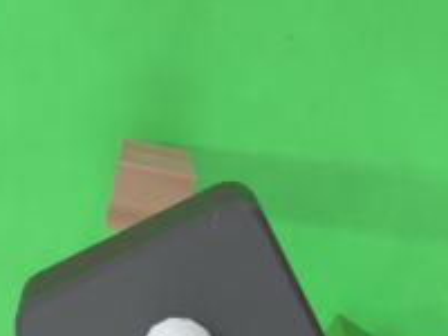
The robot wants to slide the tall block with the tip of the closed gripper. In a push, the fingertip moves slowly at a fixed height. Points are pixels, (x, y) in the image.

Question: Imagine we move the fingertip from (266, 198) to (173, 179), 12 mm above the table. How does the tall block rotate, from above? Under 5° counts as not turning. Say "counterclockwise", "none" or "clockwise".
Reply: none
